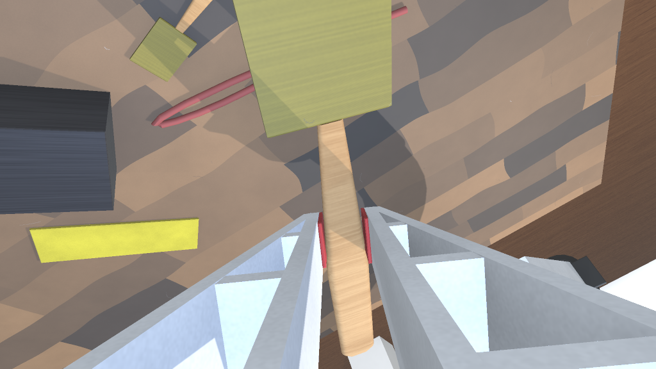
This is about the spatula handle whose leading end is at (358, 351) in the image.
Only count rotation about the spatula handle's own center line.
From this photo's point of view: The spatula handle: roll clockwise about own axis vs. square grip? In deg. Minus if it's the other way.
-15
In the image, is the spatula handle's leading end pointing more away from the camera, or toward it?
away
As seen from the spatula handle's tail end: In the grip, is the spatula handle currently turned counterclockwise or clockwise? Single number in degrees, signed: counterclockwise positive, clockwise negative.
15
